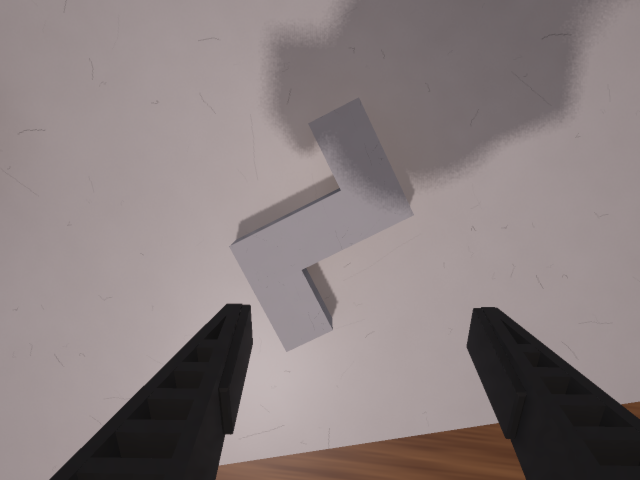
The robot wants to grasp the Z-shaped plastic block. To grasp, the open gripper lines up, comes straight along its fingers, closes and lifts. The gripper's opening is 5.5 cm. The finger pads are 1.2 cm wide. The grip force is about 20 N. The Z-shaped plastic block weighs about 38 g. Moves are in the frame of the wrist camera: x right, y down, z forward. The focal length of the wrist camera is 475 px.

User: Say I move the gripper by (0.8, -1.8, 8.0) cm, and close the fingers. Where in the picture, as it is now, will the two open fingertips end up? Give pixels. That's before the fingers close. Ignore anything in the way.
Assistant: (298, 248) and (428, 250)

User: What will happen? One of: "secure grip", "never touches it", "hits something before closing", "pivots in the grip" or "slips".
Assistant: hits something before closing
